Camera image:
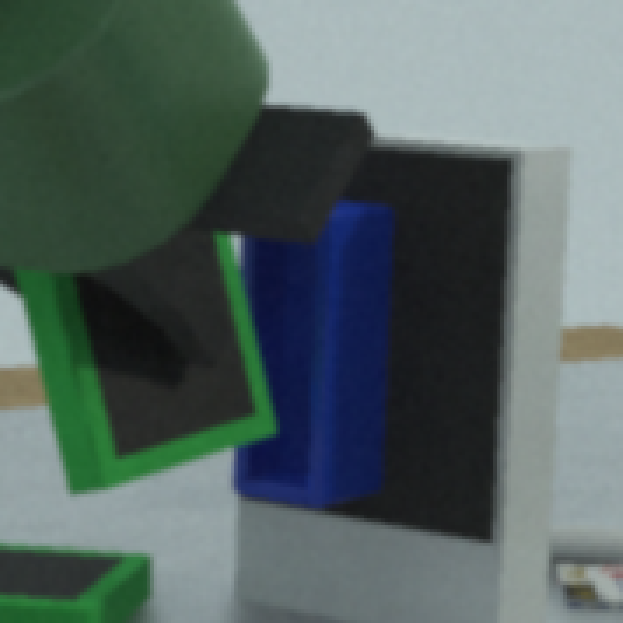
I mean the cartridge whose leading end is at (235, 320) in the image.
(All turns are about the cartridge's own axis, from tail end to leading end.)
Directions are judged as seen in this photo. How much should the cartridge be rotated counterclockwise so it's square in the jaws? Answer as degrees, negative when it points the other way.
-15
